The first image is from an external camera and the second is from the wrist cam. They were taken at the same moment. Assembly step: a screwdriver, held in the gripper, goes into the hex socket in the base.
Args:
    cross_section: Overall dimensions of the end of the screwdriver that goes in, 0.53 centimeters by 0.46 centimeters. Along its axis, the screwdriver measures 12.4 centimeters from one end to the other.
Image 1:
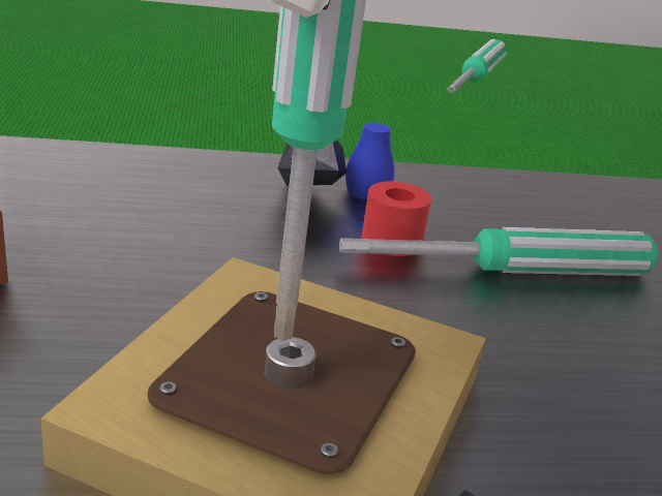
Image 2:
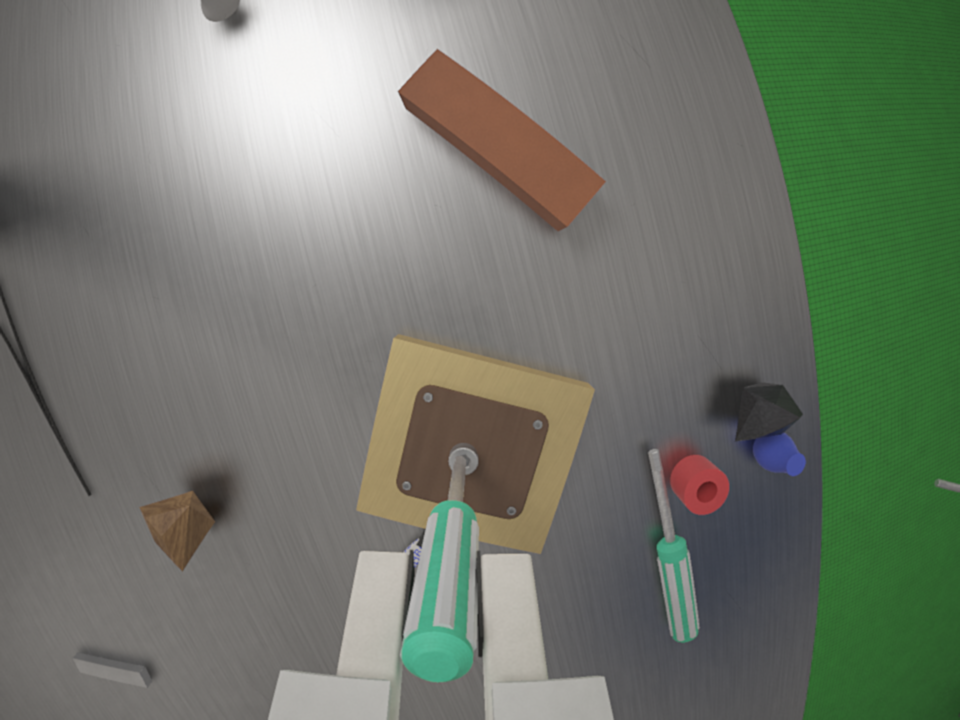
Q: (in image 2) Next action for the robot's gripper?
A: Turn the screwdriver 4 deg anticlockwise, as seen from its rear end. Move the screwdriver 0.14 cm to the right and 0.23 cm away from the viewer. Then push it straight in.

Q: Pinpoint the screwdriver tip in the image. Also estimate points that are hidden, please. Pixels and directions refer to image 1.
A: [283, 335]

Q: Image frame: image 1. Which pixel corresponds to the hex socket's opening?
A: [291, 350]

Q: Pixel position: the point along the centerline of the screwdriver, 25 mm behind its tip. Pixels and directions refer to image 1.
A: [293, 249]

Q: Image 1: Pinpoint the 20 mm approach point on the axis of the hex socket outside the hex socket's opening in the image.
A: [299, 283]

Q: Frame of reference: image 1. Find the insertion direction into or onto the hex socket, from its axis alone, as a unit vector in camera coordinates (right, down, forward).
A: [-0.11, 0.87, 0.48]

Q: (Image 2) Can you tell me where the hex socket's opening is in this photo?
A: [463, 462]

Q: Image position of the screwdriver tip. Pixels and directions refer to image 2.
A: [460, 460]

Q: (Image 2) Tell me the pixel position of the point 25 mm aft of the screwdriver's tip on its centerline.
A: [457, 484]

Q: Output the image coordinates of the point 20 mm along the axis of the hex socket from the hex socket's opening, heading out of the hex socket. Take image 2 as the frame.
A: [462, 479]

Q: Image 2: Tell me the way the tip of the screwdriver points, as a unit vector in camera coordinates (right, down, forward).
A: [0.01, -0.18, 0.98]

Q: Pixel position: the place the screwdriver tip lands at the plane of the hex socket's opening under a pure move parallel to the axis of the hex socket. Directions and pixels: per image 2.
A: [460, 456]

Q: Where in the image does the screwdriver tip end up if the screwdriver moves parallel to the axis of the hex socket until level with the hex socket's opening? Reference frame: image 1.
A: [281, 351]

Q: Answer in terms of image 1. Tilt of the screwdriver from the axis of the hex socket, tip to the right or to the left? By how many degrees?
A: 1 deg left

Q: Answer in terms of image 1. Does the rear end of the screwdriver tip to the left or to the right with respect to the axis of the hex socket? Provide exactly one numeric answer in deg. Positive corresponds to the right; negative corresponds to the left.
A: 1
